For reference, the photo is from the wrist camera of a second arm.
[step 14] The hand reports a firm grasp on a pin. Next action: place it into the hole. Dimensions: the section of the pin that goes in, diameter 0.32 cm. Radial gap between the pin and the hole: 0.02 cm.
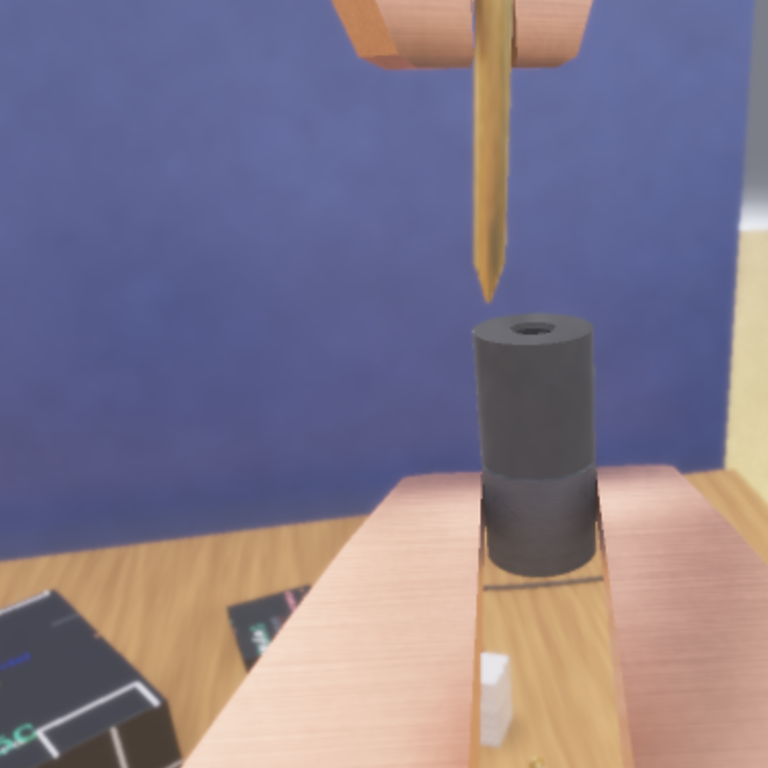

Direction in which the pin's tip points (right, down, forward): [-0.09, 0.76, 0.64]
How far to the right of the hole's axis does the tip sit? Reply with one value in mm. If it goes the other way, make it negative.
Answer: -4.3
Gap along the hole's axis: 0.6 mm
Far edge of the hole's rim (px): (532, 323)
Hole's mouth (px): (533, 328)
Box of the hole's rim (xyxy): [514, 323, 551, 333]
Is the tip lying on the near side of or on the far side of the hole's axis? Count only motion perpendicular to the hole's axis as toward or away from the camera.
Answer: Far side
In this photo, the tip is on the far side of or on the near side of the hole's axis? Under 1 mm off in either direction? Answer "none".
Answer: Far side
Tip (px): (488, 301)
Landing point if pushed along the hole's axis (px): (488, 307)
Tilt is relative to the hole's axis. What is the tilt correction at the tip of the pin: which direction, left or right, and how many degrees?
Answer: Right, 4.2°
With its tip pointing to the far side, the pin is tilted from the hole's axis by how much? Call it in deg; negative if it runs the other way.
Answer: 18.3
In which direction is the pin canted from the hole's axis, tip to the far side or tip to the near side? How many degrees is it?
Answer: 18.3° to the far side
